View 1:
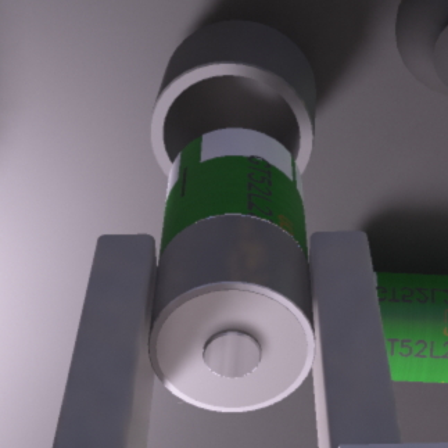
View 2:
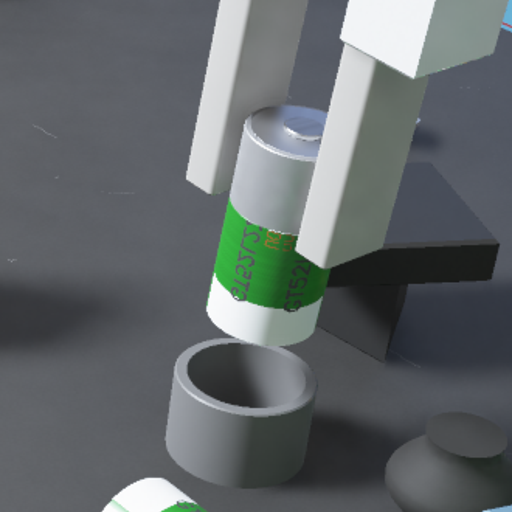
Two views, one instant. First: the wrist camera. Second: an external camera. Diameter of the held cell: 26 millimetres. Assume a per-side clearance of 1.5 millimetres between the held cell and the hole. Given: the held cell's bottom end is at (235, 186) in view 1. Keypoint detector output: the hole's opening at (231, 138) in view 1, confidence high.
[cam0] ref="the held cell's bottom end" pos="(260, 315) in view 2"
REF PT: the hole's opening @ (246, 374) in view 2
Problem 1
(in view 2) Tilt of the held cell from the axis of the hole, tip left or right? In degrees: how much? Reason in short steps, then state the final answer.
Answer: Tip at (260, 315)
50 mm back along its center line: (303, 131)
If it were straight, that would be at (291, 125)
The difference has a component of 13.5 px right
At about 4.59 px/mm, that's 13.5 / 4.59 = 2.9 mm
Its back end leans asin(2.9 / 50) = 3° that way, so its tip points left
Final answer: Left, 3 degrees

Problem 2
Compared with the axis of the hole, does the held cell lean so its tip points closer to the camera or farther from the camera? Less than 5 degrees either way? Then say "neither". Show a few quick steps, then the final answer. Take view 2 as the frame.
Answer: If it were straight, the held cell would be seen about 59° from end-on
It's seen about 57° from end-on
Its back end leans 59 - 57 = 2° closer to the camera, so its tip points farther from the camera
Final answer: neither

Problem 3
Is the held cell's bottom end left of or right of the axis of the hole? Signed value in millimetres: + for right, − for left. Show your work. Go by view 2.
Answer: Tip at (260, 315), hole at (246, 374)
Gap along the axis ≈ 18.4 mm
Pushed straight in, it lands at (250, 379)
Its miss has a component of 5.3 px right
Scale that way ≈ 4.18 px/mm
Offset = 5.3 / 4.18 = 1.3 mm
Final answer: 1.3

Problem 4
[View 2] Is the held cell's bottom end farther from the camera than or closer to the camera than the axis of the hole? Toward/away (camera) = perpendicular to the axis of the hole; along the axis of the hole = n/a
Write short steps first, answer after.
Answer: View 2: tip at (260, 315), hole at (246, 374)
View 1: tip at (235, 186), hole at (231, 138)
Let g be the gap along the axis, d the offset away from view 2's camera, and s the offset to the right in view 2
s ≈ 1.3 mm
In view 2 it looks 14.5 mm out along the axis: 0.84 g + 0.54 d = 14.5
In view 1 it looks 9.2 mm out along the axis: 0.48 g - 0.56 d - 0.67 s = 9.2
Solving: g = 18.6 mm, d = -2.1 mm
Final answer: Closer
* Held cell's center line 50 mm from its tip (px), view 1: (232, 351)
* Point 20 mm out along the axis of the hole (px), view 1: (223, 187)
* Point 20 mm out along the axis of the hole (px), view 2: (256, 305)
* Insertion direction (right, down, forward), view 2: [-0.02, 0.85, 0.53]
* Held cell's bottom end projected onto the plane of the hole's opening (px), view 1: (242, 141)

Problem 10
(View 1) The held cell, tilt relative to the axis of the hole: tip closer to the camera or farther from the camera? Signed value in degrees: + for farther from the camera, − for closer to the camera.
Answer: 1

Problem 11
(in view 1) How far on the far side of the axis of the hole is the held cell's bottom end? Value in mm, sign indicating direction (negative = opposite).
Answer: 0.3
